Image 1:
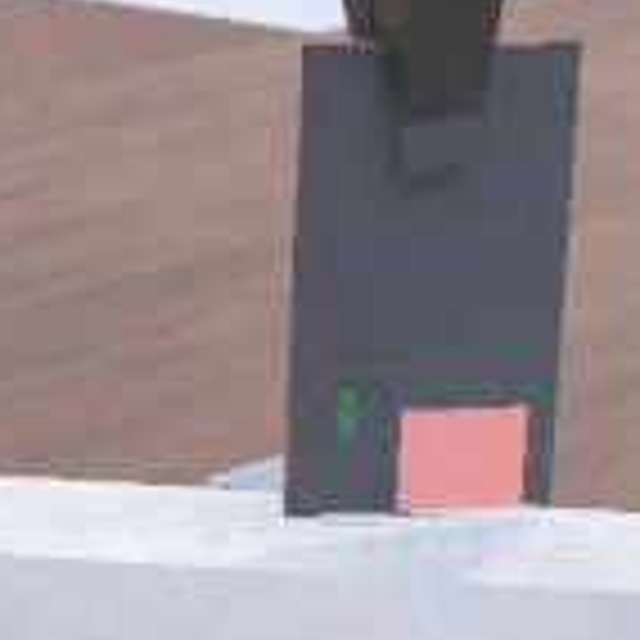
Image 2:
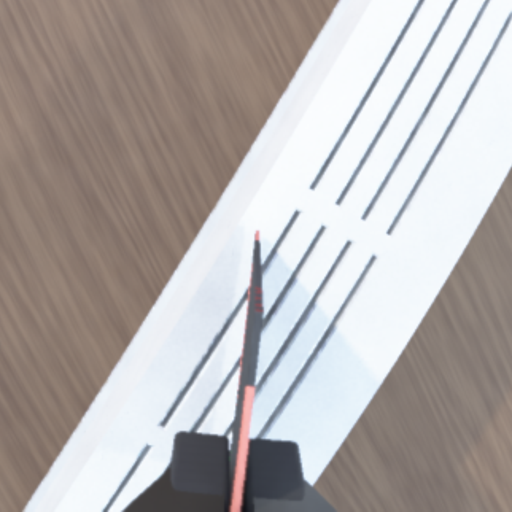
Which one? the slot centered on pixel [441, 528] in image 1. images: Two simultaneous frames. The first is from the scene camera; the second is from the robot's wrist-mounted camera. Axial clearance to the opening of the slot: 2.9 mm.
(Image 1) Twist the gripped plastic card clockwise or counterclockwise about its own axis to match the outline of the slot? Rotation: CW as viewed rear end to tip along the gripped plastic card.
clockwise
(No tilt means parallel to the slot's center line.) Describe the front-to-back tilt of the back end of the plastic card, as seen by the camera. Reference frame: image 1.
Leaning away from the camera
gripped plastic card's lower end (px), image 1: [417, 511]
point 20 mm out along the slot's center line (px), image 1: [447, 425]
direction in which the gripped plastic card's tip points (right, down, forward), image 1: [-0.02, 0.96, 0.26]
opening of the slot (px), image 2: [255, 337]
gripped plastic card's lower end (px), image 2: [243, 359]
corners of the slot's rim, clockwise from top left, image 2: [319, 229], [324, 232], [192, 438], [187, 436]
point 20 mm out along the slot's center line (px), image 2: [264, 366]
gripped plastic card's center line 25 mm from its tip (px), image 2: [240, 393]
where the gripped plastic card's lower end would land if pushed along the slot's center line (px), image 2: [242, 355]
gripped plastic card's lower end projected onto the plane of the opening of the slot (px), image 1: [416, 526]
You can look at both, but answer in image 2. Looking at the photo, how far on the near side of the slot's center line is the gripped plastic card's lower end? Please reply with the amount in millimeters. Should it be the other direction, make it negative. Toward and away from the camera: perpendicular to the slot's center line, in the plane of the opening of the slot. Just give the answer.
-2.9
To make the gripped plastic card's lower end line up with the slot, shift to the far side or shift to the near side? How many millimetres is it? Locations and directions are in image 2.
near side, 2.9 mm
